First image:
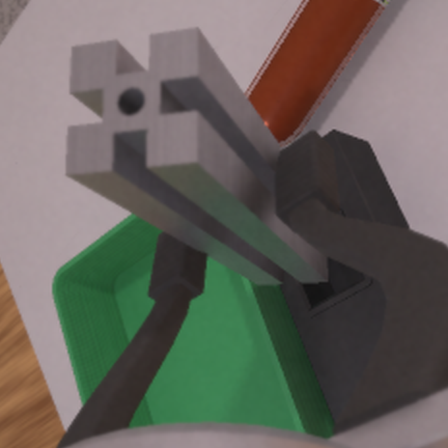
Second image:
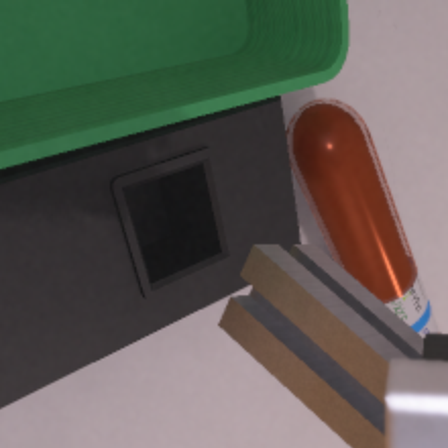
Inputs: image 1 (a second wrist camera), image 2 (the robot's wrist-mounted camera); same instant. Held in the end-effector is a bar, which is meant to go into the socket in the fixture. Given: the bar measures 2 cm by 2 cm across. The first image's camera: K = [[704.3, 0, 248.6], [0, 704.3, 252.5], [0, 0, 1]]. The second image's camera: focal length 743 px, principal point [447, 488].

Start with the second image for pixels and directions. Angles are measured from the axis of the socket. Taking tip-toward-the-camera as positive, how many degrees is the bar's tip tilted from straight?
12 degrees
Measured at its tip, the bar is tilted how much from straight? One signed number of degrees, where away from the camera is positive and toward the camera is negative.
-12°
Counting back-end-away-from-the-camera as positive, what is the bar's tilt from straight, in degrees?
12 degrees
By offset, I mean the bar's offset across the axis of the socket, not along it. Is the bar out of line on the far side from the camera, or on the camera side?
On the far side from the camera, 4 mm.
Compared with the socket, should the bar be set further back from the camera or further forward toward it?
Further forward
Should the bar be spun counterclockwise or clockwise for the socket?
Counterclockwise
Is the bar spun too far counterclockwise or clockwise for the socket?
Clockwise
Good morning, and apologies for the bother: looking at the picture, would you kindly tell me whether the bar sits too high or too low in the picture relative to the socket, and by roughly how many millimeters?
Too low, by 6 mm
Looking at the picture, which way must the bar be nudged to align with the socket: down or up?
Up
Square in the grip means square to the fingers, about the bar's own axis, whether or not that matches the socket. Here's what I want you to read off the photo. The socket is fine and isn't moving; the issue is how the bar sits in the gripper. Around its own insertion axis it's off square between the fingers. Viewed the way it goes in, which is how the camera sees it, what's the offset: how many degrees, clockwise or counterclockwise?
22 degrees clockwise
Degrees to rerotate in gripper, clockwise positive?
-22°
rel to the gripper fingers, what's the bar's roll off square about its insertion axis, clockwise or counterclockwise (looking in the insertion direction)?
clockwise
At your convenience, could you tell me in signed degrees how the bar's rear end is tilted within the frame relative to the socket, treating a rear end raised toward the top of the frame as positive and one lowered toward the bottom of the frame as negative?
-20°
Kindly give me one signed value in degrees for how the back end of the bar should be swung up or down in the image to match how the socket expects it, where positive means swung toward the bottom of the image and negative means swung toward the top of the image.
-20°
